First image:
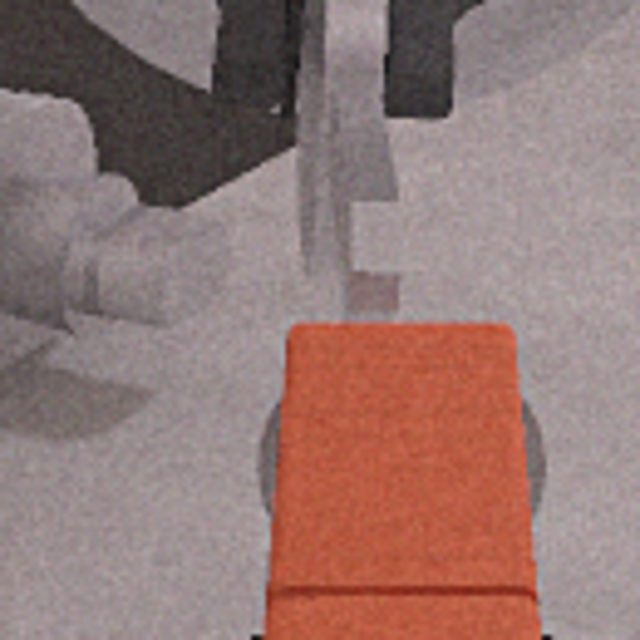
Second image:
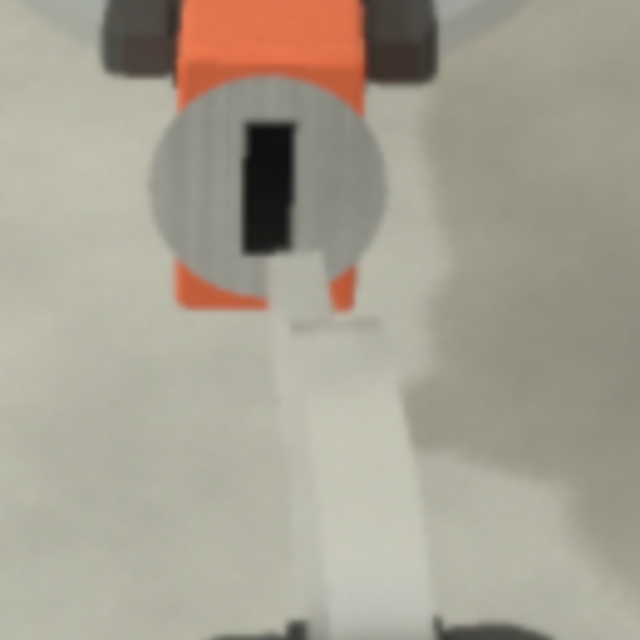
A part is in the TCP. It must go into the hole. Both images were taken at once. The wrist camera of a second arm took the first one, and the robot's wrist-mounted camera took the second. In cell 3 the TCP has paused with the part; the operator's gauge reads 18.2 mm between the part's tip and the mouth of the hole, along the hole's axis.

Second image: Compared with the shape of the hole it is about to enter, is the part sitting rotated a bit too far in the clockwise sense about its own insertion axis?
No
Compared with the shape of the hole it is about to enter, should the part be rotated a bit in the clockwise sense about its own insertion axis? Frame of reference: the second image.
Yes
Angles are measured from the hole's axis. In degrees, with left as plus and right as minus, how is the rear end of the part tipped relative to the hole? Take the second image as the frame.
-4°
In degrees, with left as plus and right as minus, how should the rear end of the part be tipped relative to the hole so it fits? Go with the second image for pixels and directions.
+4°
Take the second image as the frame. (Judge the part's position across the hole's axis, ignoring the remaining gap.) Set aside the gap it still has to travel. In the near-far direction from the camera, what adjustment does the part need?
Move it farther from the camera.
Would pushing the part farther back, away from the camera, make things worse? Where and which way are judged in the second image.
No
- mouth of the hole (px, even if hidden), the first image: [401, 469]
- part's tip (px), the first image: [374, 292]
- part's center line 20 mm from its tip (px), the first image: [354, 154]
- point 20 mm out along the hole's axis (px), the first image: [401, 299]
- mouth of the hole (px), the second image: [268, 188]
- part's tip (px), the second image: [294, 301]
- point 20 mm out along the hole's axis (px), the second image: [266, 335]
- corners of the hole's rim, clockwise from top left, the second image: [243, 119], [296, 121], [292, 255], [240, 254]
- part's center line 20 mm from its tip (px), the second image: [324, 480]
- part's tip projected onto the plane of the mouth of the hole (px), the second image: [293, 170]
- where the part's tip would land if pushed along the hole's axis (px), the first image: [371, 447]
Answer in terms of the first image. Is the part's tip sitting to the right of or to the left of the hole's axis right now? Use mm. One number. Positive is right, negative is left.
-1.5
